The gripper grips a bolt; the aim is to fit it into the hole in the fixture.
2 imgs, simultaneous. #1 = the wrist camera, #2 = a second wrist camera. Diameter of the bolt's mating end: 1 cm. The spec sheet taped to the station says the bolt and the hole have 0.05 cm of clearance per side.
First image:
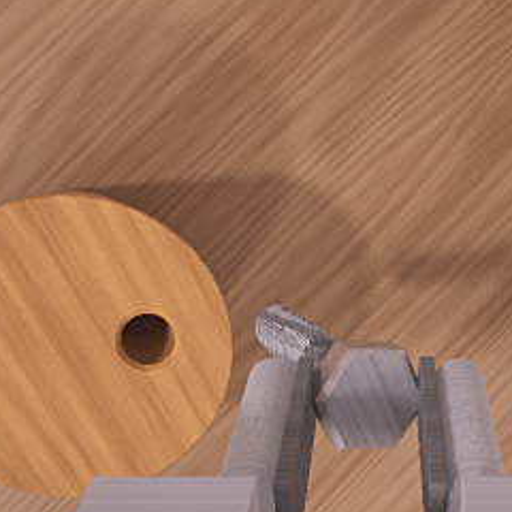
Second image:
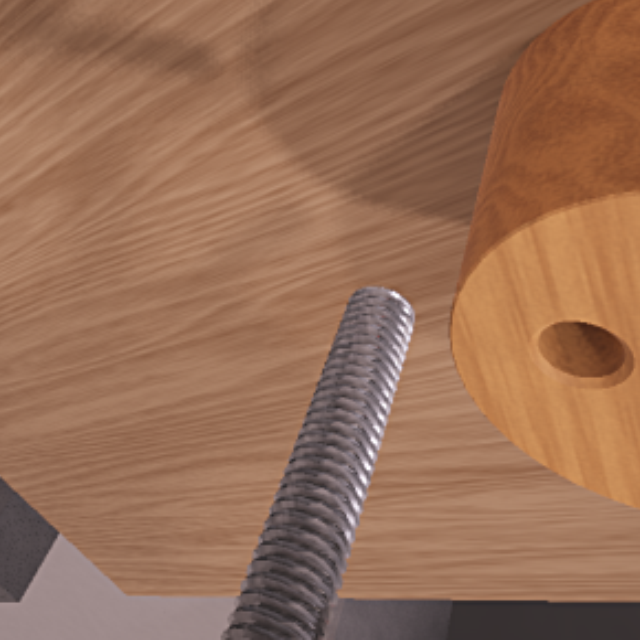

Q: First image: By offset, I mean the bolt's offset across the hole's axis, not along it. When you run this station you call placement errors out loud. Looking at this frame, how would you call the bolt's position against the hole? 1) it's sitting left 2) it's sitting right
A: 2

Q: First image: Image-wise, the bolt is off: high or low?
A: High

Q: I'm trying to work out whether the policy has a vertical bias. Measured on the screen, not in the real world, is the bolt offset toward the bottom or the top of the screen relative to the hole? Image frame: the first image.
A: Top
